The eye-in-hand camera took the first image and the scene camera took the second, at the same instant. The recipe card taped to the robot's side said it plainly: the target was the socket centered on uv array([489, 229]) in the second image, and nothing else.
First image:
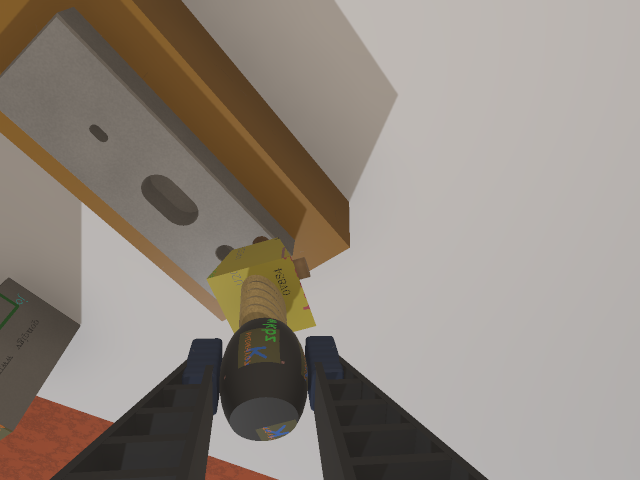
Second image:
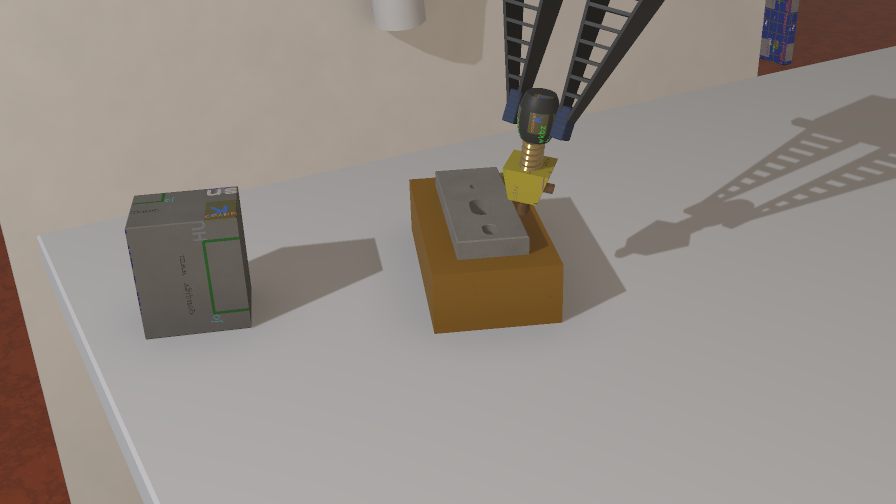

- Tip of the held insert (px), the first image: (263, 249)
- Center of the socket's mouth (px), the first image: (231, 258)
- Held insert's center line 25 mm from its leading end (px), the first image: (264, 294)
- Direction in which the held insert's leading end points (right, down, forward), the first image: [-0.11, -0.53, 0.84]
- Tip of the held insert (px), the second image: (523, 211)
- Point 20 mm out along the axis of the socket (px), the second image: (489, 196)
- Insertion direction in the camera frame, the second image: [0.03, 0.90, 0.44]
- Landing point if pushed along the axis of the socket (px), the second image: (523, 226)
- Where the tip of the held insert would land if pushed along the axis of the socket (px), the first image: (267, 234)
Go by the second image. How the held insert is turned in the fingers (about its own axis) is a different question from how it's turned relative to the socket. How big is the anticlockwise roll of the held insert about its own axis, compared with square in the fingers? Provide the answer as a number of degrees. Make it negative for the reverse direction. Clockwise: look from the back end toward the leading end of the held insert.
19
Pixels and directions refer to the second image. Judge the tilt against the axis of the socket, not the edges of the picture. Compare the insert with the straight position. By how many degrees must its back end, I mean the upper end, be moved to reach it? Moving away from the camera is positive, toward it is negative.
+2°
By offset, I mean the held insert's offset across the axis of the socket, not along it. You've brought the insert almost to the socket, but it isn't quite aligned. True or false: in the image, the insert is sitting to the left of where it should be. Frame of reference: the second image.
False
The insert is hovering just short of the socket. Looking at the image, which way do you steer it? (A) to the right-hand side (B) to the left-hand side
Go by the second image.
B
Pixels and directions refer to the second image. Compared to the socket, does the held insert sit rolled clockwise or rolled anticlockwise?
Clockwise
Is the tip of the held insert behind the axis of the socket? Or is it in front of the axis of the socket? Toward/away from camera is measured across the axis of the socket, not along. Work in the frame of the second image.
Behind
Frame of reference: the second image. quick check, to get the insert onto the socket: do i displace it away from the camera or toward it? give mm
toward the camera, 4 mm
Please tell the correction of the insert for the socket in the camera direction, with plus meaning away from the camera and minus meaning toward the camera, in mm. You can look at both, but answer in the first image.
+16 mm
